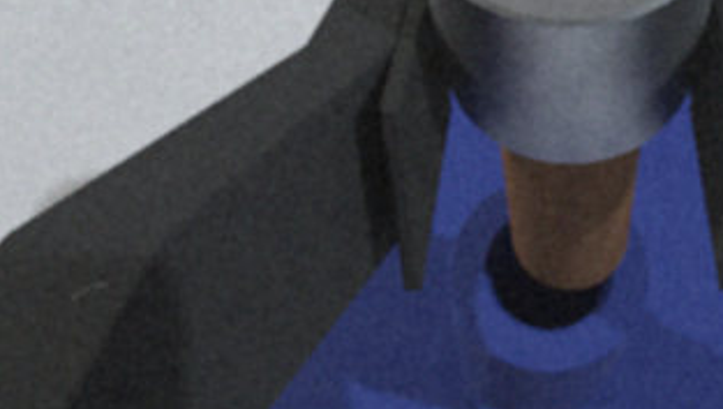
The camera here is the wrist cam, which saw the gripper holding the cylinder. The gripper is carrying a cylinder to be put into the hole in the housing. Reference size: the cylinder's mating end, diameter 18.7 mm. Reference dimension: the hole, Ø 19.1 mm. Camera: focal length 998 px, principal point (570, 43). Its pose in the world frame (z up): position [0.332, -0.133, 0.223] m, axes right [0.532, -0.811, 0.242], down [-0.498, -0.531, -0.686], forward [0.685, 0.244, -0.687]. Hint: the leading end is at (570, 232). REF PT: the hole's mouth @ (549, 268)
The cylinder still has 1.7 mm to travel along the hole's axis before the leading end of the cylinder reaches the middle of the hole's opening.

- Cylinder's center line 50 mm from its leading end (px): (570, 85)
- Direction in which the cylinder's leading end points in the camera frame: [0.00, 0.51, 0.86]
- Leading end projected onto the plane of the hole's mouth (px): (569, 236)

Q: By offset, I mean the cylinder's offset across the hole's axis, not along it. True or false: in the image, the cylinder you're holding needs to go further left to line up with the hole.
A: True

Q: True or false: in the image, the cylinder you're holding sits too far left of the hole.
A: False

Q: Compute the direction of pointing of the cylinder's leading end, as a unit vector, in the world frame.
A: [0.33, -0.06, -0.94]

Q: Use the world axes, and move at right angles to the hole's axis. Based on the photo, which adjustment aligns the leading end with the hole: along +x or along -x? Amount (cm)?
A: -x, 0.61 cm

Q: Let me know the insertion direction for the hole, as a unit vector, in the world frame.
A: [0.29, 0.00, -0.96]

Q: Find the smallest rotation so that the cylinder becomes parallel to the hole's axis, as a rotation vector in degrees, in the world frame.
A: [3, 2, 1]

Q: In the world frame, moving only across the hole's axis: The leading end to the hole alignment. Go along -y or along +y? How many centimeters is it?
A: -y, 0.06 cm

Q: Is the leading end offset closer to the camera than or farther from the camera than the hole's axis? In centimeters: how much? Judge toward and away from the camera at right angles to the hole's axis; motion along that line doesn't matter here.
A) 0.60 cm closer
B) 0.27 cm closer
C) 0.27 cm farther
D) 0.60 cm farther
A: D

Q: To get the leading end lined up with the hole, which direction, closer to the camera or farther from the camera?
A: Closer

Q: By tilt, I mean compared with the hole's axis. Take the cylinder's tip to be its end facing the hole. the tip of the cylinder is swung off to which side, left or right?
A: right
